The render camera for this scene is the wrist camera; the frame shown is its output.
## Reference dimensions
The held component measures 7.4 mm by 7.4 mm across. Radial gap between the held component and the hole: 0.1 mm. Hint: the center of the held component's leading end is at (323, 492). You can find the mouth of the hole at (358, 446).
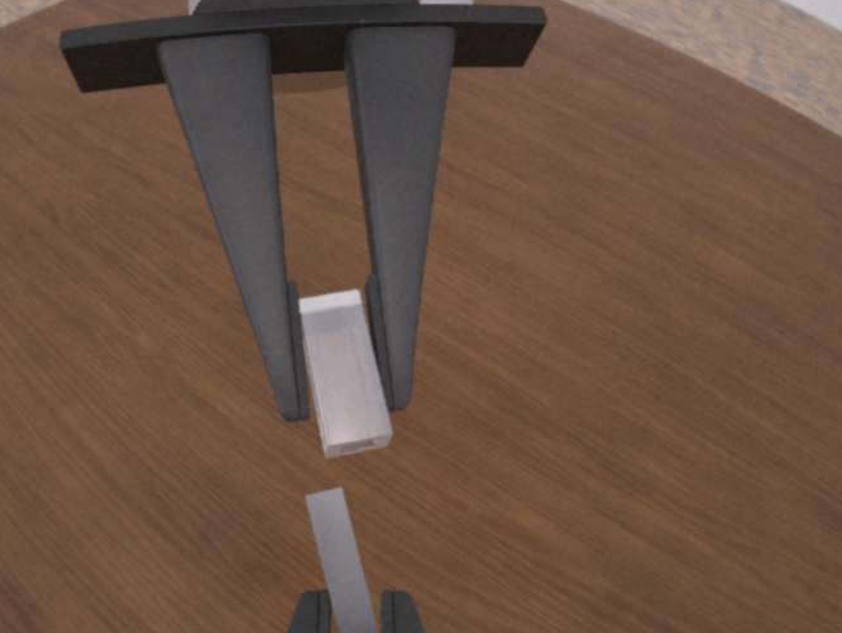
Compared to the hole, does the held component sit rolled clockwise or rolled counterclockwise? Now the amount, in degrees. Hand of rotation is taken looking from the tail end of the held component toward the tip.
Counterclockwise, 2.4 degrees

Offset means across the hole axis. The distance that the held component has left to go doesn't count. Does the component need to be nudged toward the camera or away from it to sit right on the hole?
Away from it

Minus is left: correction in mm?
9 mm

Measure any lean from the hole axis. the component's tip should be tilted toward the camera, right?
no
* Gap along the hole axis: 8 mm
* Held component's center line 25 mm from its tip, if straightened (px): (349, 613)
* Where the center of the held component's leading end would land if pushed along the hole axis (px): (315, 452)
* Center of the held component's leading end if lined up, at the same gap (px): (366, 484)
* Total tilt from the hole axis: 5.3 degrees
